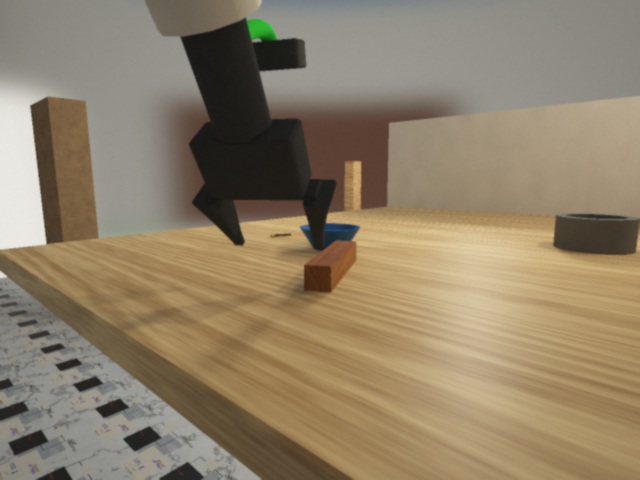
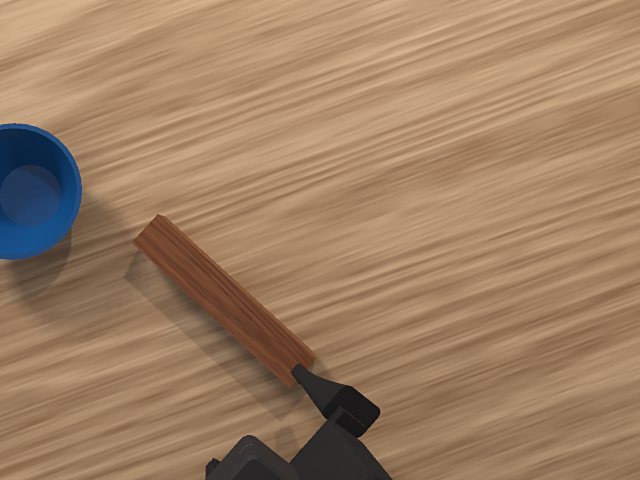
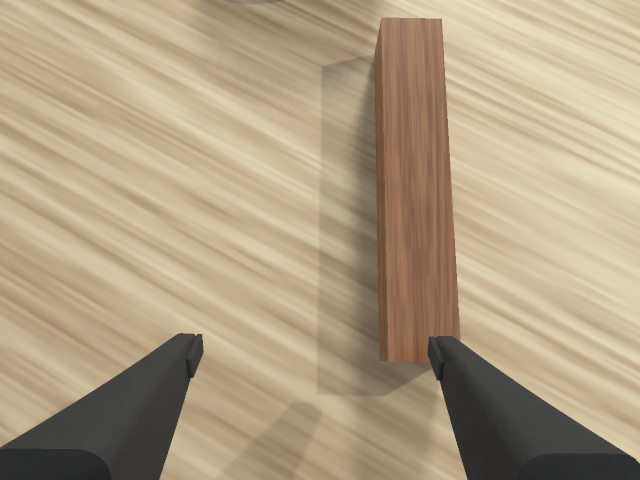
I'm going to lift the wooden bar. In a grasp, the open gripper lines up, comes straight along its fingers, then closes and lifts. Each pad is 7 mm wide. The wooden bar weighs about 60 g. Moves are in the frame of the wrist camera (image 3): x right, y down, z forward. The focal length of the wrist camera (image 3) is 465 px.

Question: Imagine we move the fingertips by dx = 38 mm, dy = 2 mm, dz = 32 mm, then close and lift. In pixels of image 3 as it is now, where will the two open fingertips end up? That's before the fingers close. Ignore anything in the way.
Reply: [319, 330] and [504, 332]

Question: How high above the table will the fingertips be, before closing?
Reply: 11 mm

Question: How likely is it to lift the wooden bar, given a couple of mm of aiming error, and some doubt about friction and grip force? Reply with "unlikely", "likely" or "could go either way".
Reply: likely

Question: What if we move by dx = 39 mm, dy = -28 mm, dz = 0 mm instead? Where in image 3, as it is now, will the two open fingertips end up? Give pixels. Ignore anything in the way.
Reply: [321, 256] and [545, 258]

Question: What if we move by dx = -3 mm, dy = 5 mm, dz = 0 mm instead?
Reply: [192, 358] and [417, 361]

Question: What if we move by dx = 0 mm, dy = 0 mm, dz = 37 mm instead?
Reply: [225, 322] and [407, 324]

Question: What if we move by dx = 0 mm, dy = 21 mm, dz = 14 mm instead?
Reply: [213, 391] and [418, 393]
